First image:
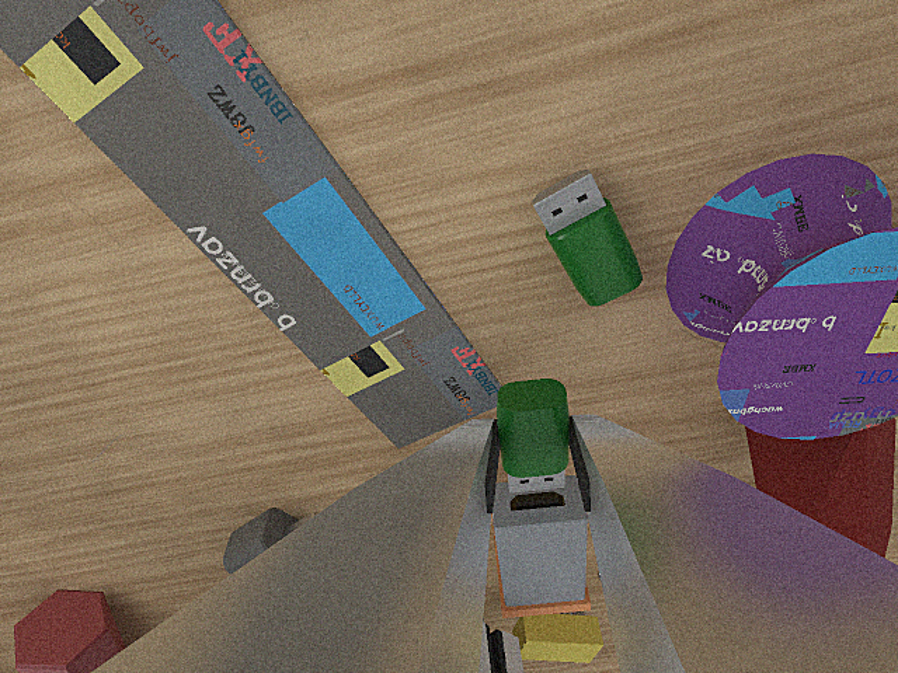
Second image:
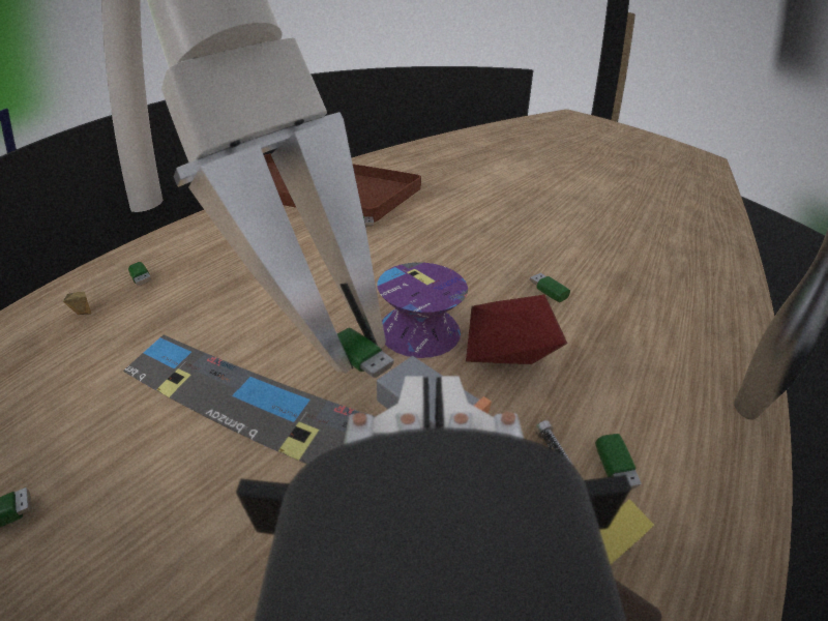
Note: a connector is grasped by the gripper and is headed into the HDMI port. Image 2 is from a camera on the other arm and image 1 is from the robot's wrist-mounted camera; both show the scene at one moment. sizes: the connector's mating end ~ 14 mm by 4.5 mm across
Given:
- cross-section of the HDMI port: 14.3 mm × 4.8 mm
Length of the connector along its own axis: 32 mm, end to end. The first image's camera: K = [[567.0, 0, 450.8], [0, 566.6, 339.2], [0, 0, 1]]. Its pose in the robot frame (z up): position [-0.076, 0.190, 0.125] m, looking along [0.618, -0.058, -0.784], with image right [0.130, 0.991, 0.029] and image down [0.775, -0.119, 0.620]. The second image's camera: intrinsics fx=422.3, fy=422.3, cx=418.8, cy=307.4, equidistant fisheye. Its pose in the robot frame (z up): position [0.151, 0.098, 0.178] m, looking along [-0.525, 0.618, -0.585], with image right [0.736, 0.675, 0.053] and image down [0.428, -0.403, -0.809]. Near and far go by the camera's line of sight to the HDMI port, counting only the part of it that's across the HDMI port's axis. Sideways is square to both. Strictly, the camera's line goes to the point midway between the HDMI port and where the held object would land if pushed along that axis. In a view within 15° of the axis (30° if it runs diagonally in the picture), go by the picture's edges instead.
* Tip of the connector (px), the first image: (535, 483)
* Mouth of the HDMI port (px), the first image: (536, 500)
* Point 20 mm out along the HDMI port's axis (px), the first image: (533, 451)
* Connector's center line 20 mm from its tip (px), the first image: (533, 431)
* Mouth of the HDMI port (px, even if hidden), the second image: (394, 378)
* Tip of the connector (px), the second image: (383, 369)
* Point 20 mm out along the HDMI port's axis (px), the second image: (366, 357)
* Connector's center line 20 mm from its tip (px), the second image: (356, 349)
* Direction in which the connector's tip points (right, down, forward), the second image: [0.73, 0.44, -0.53]
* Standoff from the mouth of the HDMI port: 7.5 mm
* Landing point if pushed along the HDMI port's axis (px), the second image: (394, 377)
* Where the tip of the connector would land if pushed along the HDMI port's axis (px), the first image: (536, 501)

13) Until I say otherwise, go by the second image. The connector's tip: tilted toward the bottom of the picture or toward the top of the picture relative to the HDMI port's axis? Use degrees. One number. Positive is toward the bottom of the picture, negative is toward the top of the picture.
0.6
